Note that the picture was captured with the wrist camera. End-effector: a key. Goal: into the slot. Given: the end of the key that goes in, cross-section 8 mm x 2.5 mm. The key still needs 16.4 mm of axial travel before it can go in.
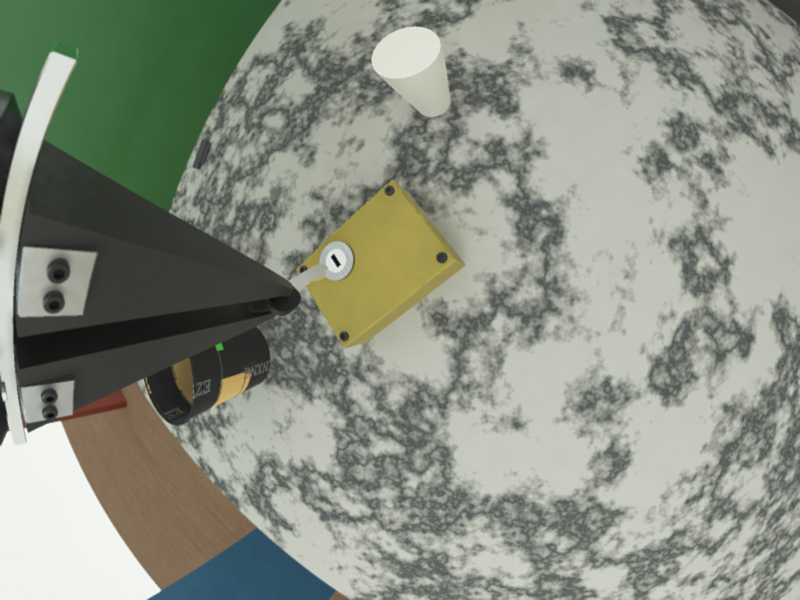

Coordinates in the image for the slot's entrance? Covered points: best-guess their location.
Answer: [335, 260]
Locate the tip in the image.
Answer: [326, 268]
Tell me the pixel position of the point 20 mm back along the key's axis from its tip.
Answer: [302, 281]
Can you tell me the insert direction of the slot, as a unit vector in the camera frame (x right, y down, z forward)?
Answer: [0.35, 0.00, 0.94]
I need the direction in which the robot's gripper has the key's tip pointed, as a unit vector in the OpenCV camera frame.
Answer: [0.43, -0.41, 0.81]
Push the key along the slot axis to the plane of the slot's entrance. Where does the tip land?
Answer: [341, 270]
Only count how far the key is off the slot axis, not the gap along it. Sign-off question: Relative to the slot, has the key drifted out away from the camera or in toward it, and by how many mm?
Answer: In toward the camera, 5 mm
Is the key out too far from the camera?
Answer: No
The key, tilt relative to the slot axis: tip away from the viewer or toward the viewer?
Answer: toward
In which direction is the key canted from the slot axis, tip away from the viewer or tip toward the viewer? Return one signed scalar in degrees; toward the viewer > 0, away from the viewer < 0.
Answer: 2.2
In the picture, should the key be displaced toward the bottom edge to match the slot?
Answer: No
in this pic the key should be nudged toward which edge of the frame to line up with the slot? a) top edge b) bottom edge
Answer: a
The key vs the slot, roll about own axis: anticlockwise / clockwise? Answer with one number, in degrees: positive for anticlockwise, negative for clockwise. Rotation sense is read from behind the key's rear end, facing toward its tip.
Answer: 6.3
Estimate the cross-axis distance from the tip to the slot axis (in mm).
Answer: 7
